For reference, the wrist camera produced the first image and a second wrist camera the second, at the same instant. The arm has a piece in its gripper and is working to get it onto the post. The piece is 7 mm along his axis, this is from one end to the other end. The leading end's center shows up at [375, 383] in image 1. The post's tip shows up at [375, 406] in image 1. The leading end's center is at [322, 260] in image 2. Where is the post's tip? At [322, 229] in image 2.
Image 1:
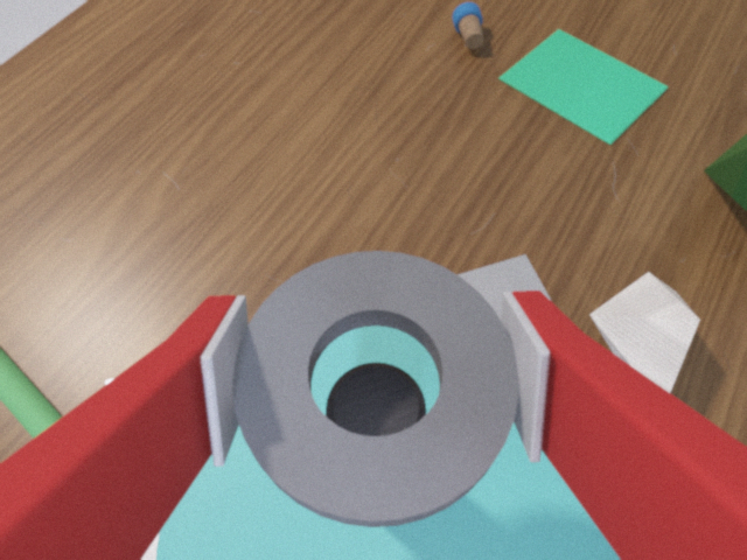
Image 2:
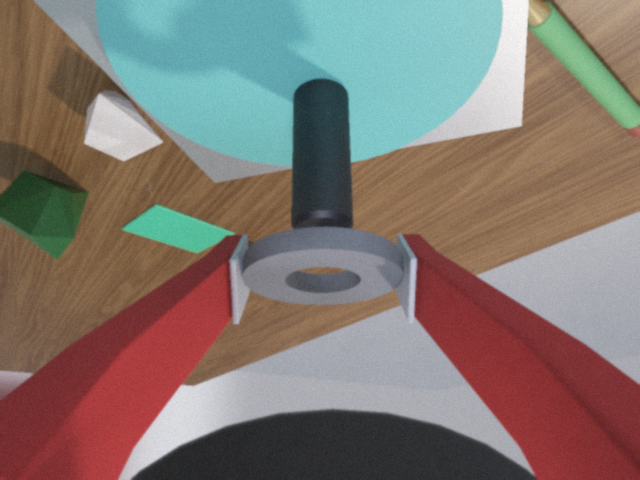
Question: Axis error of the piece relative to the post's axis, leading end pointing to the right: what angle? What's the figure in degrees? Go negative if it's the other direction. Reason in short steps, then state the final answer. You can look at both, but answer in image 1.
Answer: Leading end at [375, 383]
10 mm back along its center line: [375, 363]
If it were straight, that would be at [375, 363]
The difference has a component of 0.0 px to the left
At about 5.42 px/mm, that's 0.0 / 5.42 = 0.0 mm
Its back end leans asin(0.0 / 10) = 0° that way
=> 0
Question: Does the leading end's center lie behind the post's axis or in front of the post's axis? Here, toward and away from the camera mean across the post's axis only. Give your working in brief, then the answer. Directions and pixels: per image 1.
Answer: Image 1: leading end at [375, 383], post at [375, 406]
Image 2: leading end at [322, 260], post at [322, 229]
Let g be the gap along the axis, d the offset away from image 1's camera, and s the offset to the right in image 1
s ≈ 0.0 mm
In image 1 it looks 4.5 mm out along the axis: 0.32 g + 0.95 d = 4.5
In image 2 it looks 10.7 mm out along the axis: 0.9 g + 0.43 d = 10.7
Solving: g = 11.5 mm, d = 0.9 mm
=> Behind
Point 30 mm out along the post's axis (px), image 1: [374, 349]
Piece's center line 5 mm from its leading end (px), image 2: [322, 274]
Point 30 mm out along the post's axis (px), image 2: [323, 313]
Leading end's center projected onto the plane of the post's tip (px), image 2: [322, 230]
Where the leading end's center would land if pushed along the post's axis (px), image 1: [375, 402]
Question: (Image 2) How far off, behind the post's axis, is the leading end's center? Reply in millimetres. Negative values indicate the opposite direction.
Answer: 0.9
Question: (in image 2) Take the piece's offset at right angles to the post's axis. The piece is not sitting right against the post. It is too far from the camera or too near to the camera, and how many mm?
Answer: Too far from the camera, by 0.9 mm.
